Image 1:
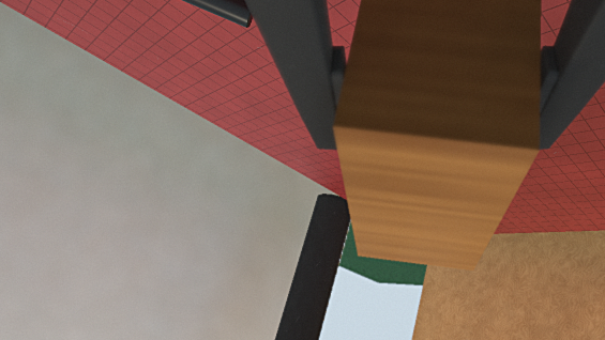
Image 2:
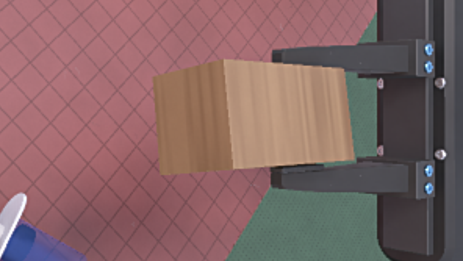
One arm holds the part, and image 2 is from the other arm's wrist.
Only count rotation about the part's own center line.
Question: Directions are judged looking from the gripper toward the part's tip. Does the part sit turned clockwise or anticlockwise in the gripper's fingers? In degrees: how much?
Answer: 8° clockwise
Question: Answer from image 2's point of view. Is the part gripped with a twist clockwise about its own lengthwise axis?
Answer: No
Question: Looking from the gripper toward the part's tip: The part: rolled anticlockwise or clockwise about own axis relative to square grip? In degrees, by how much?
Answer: 8° clockwise
